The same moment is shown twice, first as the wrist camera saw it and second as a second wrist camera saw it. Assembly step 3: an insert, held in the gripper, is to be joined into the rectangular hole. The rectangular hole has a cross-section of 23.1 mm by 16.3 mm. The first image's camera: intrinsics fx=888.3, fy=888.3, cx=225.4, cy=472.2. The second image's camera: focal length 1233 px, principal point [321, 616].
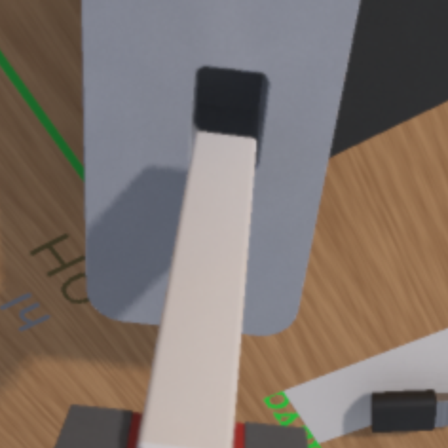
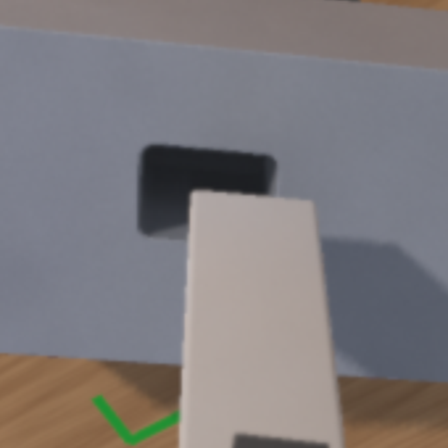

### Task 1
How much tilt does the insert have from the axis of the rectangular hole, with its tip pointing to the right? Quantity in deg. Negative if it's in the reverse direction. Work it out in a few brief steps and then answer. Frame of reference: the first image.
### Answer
Tip at [221, 175]
50 mm back along its center line: [204, 307]
If it were straight, that would be at [210, 310]
The difference has a component of 6.1 px to the left
At about 5.38 px/mm, that's 6.1 / 5.38 = 1.1 mm
Its back end leans asin(1.1 / 50) = 1° that way, so its tip points to the right
=> +1
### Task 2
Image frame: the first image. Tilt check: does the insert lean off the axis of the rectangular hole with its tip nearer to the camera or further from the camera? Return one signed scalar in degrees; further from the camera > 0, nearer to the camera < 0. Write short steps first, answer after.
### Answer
Tip at [221, 175]
50 mm back along its center line: [204, 307]
If it were straight, that would be at [210, 310]
The difference has a component of 3.3 px nearer to the camera
At about 4.38 px/mm, that's 3.3 / 4.38 = 0.8 mm
Its back end leans asin(0.8 / 50) = 1° that way, so its tip points further from the camera
=> +1
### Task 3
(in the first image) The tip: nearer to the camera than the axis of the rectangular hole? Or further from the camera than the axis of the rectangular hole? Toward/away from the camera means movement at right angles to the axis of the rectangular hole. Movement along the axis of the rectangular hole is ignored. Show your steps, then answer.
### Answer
The first image: tip at [221, 175], rectangular hole at [227, 121]
The second image: tip at [251, 231], rectangular hole at [208, 198]
Let g be the gap along the axis, d the offset away from the first image's camera, and s the offset to the right in the first image
s ≈ -0.2 mm
In the first image it looks 11.4 mm out along the axis: 0.43 g + 0.9 d = 11.4
In the second image it looks 7.0 mm across the axis (right is positive): 1.0 d + 0.05 s = 7.0
Solving: g = 11.8 mm, d = 7.0 mm
=> further
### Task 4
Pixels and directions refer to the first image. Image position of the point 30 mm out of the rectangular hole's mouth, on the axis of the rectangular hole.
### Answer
[221, 189]
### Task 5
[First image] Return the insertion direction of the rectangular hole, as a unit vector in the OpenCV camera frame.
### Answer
[0.04, -0.73, 0.68]
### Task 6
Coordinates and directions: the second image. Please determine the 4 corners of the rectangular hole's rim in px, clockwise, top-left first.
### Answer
[140, 144], [279, 156], [271, 248], [138, 237]
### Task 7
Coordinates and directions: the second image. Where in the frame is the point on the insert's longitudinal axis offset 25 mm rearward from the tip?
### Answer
[253, 307]
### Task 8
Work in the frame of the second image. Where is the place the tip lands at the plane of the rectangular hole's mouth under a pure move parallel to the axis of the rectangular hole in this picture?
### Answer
[249, 202]
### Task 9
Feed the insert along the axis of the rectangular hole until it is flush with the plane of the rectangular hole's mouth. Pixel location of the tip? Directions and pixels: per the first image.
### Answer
[223, 150]
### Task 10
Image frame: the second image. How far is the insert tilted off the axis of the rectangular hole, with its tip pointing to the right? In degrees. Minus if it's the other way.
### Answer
+1
